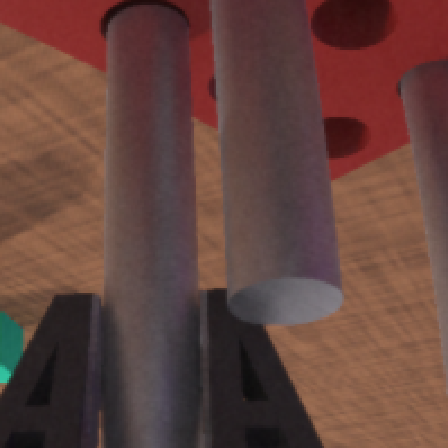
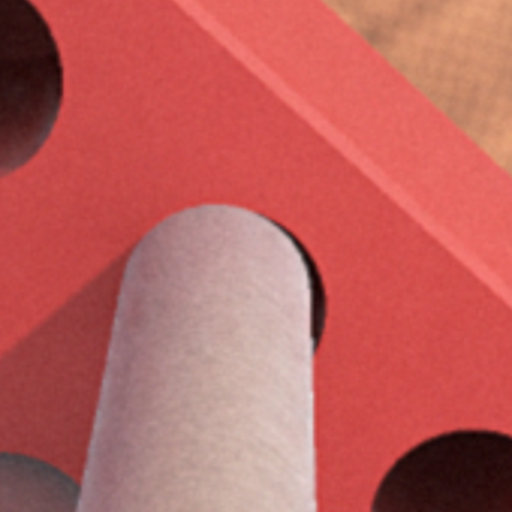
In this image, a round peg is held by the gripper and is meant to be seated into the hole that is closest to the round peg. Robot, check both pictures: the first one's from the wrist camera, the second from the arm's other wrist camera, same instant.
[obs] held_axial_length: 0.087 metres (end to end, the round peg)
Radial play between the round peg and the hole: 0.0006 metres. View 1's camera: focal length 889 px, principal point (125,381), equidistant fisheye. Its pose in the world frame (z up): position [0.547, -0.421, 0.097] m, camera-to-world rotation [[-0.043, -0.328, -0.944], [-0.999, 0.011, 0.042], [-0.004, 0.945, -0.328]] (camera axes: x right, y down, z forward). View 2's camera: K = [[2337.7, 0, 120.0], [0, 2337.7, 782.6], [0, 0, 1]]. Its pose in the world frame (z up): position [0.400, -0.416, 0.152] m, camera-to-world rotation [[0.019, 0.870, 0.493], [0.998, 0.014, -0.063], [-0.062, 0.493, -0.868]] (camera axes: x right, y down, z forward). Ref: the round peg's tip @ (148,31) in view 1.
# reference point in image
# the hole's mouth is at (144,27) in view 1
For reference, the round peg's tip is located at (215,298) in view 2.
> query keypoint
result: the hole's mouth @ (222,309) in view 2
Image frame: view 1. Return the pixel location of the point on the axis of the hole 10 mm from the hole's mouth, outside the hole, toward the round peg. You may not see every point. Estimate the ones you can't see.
(145,79)
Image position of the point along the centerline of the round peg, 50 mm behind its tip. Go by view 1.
(151,347)
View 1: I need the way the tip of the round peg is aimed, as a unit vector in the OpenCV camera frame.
[0.00, -0.94, 0.33]
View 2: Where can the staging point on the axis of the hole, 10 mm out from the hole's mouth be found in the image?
(219,362)
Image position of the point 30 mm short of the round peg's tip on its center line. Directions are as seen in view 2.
(200,477)
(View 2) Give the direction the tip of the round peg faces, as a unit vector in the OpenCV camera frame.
[0.06, -0.49, 0.87]
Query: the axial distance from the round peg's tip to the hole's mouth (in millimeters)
0.1 mm
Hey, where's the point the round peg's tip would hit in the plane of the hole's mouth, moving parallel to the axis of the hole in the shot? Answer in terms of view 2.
(215,297)
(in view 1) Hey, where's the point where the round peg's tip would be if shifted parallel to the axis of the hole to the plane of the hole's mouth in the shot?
(148,30)
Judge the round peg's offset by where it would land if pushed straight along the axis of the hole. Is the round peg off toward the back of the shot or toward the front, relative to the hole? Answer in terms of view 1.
Toward the back
